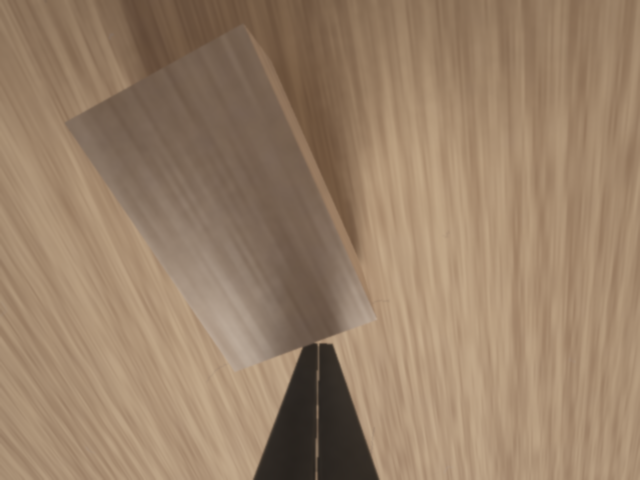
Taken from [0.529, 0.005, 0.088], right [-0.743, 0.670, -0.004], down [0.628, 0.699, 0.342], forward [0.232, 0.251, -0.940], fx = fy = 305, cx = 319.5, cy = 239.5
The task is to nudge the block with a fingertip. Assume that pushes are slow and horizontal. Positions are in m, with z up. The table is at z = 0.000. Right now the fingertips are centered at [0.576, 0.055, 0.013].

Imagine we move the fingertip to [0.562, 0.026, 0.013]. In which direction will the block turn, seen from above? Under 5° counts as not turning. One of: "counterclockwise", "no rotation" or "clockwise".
no rotation

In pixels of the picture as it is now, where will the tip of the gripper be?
[284, 273]

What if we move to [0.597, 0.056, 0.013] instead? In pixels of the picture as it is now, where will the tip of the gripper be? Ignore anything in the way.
[272, 401]

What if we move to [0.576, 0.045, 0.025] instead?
[291, 376]

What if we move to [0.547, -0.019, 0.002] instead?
[210, 105]

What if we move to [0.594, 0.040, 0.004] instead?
[250, 348]
